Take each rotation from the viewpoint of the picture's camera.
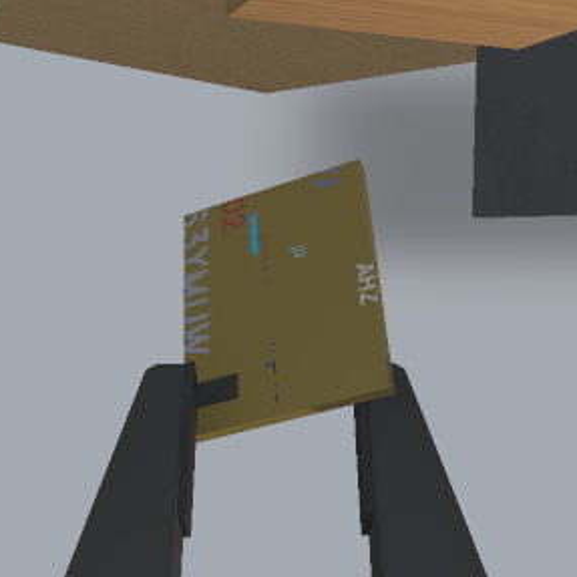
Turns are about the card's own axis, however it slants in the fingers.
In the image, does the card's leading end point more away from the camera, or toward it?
away
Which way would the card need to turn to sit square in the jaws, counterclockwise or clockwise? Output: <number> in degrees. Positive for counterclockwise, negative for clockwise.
-23
